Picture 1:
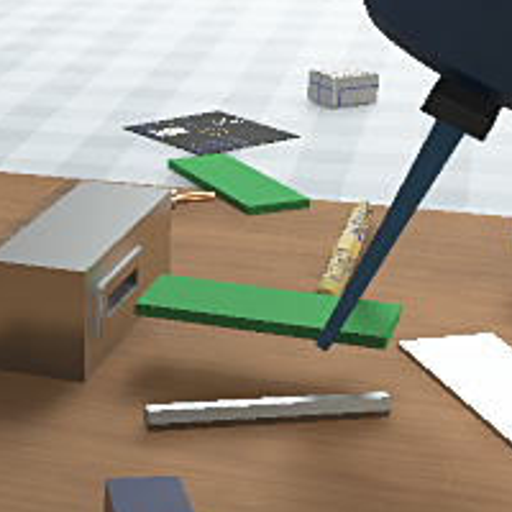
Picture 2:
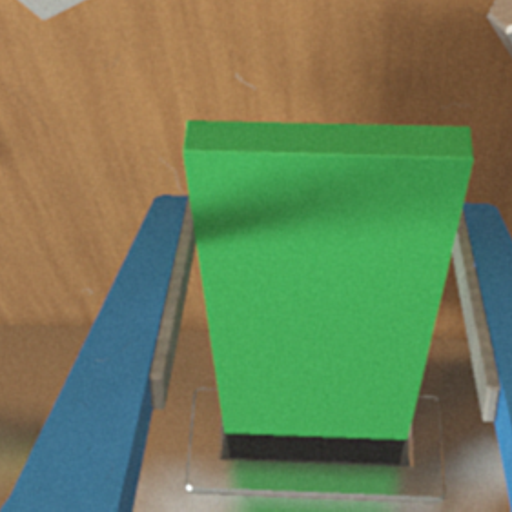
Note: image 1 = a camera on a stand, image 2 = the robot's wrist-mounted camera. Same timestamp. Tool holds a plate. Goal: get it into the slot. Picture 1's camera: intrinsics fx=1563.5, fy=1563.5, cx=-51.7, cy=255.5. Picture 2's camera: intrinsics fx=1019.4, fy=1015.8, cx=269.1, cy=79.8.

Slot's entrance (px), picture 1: x=123, y=291
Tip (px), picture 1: x=147, y=293
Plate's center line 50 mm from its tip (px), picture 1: x=300, y=314
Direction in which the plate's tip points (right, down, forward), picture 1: [-0.91, -0.12, 0.39]
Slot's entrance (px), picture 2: x=315, y=441
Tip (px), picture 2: x=315, y=423
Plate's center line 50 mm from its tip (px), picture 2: x=321, y=273
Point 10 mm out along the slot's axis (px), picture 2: x=316, y=419
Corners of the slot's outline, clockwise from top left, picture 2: x=223, y=419, x=408, y=426, x=410, y=463, x=221, y=456
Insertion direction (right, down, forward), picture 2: [0.02, 0.63, 0.78]
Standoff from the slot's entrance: 8.4 mm
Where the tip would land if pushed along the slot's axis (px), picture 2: x=314, y=441
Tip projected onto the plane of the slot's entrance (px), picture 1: x=123, y=290
